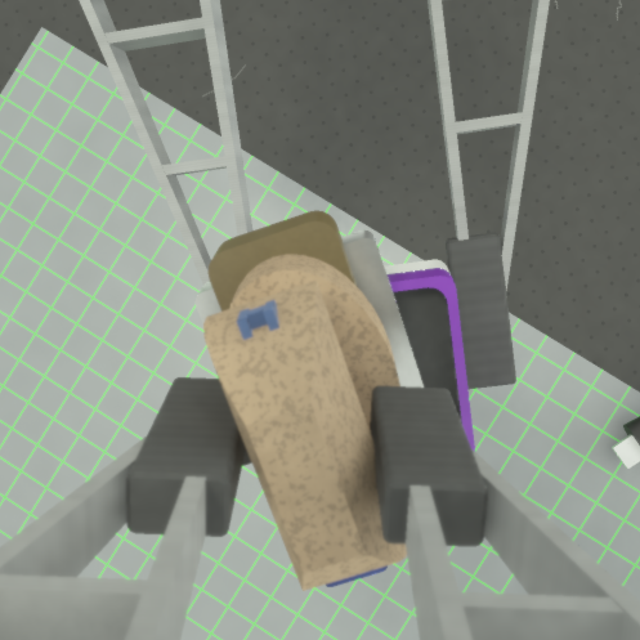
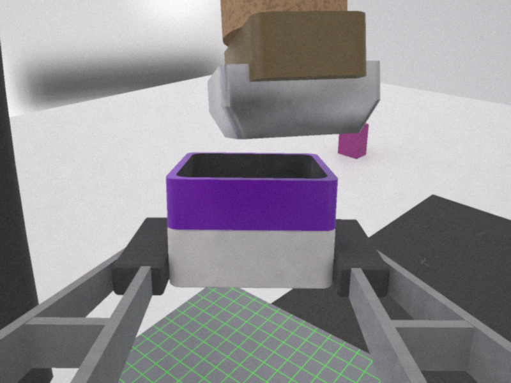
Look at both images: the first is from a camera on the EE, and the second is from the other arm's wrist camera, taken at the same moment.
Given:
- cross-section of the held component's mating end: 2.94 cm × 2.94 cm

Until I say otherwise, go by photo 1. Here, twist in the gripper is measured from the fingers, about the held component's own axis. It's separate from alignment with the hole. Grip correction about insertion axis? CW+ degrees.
+21.4°
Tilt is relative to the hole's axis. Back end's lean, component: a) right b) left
a
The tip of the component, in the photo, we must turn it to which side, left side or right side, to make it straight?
right
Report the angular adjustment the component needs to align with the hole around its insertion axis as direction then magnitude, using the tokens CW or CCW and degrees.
CW 10.5
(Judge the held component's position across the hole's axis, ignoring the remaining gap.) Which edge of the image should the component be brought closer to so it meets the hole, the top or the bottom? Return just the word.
bottom
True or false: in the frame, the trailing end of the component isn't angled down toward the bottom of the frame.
False
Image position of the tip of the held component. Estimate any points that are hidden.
(314, 329)
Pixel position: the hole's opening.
(367, 384)
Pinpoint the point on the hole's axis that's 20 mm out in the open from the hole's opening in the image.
(363, 416)
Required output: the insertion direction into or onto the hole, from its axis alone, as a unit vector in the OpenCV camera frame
[0.07, -0.19, 0.98]
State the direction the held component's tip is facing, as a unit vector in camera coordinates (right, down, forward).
[0.00, -0.27, 0.96]
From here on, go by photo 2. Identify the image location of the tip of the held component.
(286, 135)
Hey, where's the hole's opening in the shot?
(252, 164)
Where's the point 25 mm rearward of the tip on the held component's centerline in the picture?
(281, 10)
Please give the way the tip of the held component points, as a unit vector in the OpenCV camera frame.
[0.05, 0.99, 0.15]
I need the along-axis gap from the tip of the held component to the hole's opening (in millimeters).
8.5 mm
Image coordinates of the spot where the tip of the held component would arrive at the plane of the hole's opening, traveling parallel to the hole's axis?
(285, 175)
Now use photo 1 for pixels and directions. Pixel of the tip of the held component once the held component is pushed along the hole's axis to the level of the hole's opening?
(318, 320)
